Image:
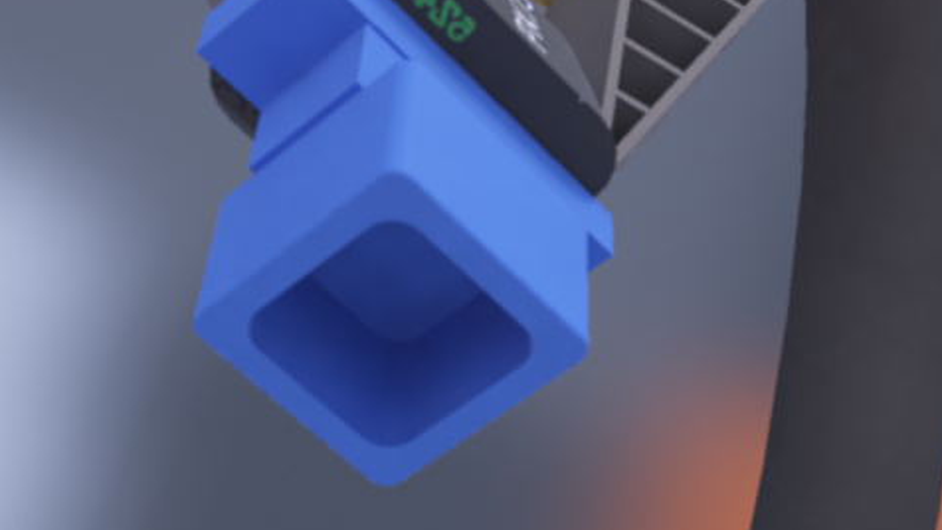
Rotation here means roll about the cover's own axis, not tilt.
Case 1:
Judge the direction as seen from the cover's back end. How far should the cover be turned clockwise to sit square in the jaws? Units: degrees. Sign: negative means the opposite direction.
15.6
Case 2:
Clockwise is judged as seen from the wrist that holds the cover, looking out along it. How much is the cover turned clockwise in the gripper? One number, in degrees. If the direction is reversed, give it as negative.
-15.6
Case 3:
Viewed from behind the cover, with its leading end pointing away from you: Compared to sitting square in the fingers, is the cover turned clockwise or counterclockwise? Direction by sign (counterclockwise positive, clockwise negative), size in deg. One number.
15.6
